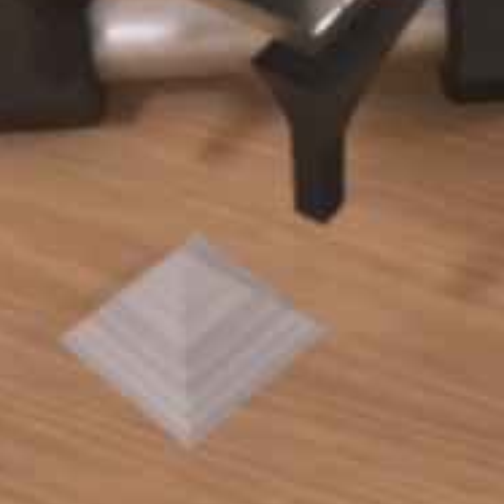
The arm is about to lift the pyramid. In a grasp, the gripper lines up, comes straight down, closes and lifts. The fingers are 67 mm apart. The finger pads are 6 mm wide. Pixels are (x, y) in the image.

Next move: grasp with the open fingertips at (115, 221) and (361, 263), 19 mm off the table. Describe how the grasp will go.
A finger catches its edge, and pushes it aside.
